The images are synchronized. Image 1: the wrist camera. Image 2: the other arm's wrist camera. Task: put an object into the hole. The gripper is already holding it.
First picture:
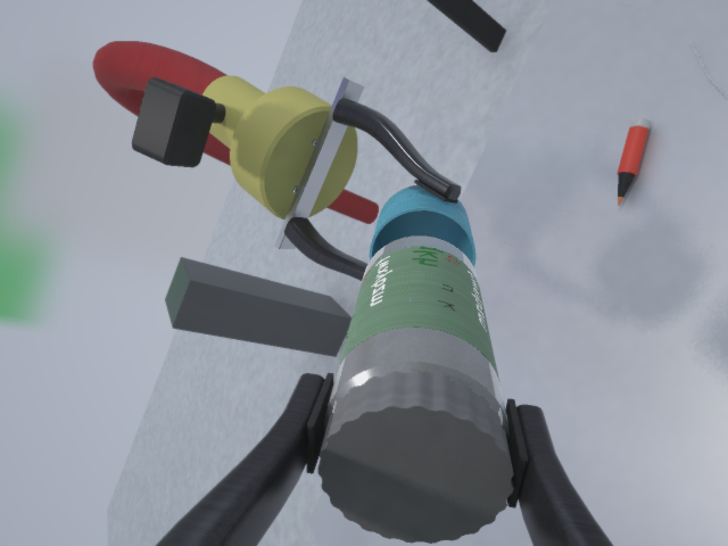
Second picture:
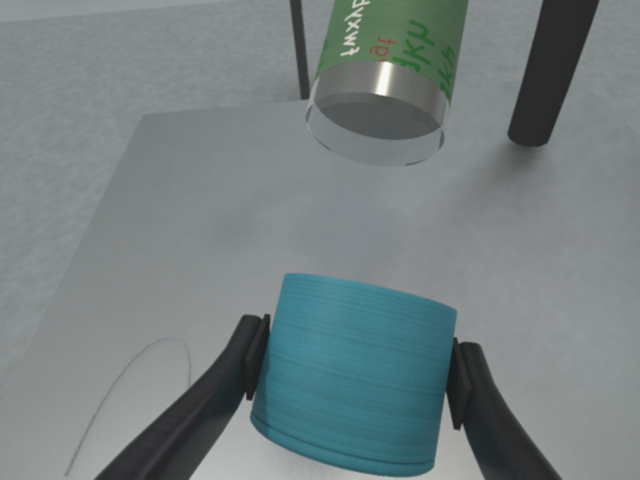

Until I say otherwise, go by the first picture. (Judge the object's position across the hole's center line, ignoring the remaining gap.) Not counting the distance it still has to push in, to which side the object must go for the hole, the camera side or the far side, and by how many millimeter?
To the far side, 11.0 mm.
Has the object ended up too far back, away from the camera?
No
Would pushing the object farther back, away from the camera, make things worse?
No
